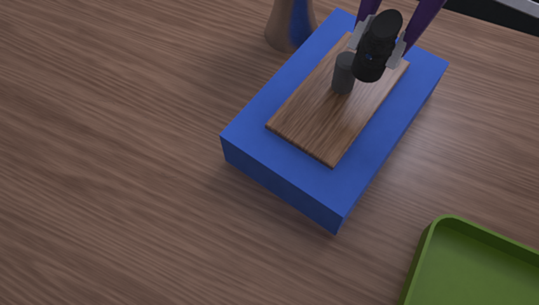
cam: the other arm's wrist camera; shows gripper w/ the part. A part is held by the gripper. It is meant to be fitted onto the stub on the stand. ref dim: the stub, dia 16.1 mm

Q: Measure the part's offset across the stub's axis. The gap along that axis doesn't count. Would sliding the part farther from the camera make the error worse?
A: No
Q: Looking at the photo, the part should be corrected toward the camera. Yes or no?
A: No
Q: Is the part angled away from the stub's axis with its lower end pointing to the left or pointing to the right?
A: Left
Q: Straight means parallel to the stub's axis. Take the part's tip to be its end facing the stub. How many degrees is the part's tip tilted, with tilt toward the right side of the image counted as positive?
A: -4°
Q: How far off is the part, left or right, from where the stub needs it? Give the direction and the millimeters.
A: 13.2 mm right
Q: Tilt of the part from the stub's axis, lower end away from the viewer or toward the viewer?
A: Away
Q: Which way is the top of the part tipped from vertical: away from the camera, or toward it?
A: toward
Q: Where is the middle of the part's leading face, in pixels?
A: [366, 69]
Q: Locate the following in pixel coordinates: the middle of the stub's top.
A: [348, 58]
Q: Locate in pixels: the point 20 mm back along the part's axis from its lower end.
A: [375, 49]
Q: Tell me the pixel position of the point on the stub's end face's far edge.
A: [350, 51]
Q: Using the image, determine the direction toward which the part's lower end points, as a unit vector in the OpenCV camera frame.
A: [-0.04, 0.41, 0.91]
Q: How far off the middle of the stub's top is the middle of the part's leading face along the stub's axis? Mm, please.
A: 2.8 mm
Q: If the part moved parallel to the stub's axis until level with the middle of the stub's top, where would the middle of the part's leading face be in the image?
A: [365, 72]
